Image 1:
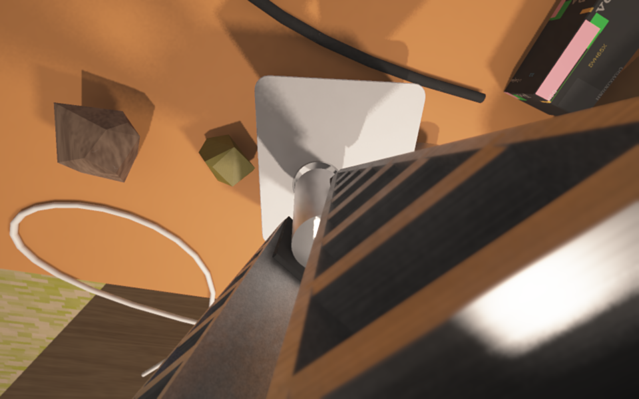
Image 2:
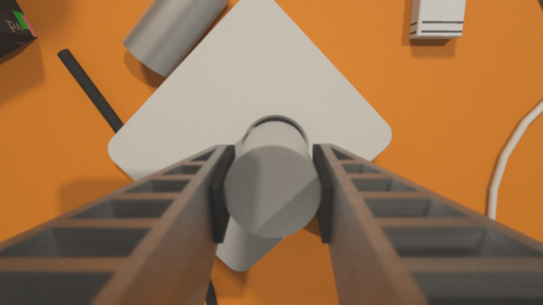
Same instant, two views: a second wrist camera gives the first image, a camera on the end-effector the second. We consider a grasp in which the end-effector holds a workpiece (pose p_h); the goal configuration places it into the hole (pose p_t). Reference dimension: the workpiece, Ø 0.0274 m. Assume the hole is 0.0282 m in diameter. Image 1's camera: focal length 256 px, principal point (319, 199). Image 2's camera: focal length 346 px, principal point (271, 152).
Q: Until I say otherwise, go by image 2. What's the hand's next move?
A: It's lined up and straight, so guide it straight in.

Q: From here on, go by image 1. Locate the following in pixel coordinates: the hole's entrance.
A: (317, 185)

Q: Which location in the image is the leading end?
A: (318, 191)

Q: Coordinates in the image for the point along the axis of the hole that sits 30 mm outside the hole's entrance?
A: (321, 208)

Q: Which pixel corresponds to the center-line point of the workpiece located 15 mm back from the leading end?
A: (320, 203)

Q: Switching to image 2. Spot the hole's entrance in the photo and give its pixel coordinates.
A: (275, 148)

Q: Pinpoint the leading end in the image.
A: (274, 153)

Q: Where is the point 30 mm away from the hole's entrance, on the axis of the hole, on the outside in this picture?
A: (274, 165)

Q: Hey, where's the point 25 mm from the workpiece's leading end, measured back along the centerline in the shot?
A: (273, 168)

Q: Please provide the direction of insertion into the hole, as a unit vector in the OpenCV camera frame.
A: [0.03, -0.22, 0.98]

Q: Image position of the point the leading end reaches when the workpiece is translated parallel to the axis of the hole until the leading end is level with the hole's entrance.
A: (275, 148)

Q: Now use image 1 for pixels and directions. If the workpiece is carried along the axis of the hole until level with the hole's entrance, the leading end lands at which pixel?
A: (317, 185)
